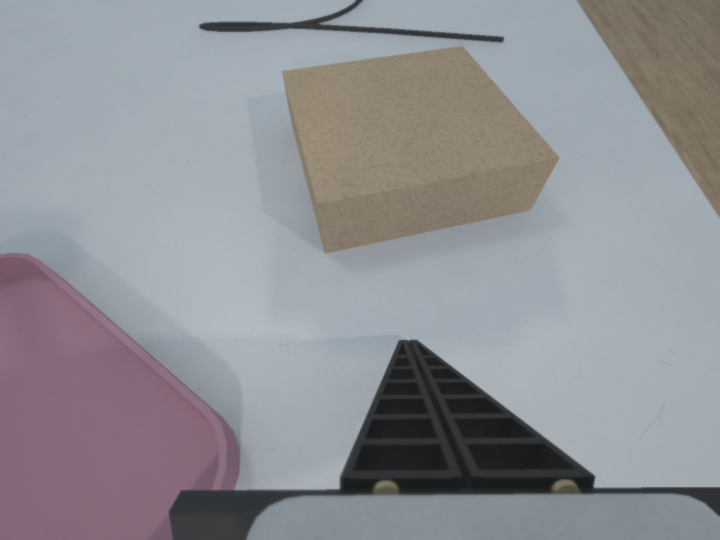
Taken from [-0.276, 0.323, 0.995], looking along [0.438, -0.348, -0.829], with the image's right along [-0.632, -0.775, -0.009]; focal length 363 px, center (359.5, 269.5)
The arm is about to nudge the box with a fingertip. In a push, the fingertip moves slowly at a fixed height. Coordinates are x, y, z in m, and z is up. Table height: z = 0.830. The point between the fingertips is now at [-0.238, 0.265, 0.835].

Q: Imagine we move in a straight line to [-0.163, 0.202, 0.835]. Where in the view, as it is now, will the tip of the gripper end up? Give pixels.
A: [398, 194]

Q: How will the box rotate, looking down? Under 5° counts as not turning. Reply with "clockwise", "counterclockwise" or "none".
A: none

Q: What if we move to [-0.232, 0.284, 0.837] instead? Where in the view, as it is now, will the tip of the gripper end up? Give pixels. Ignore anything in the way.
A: [368, 358]
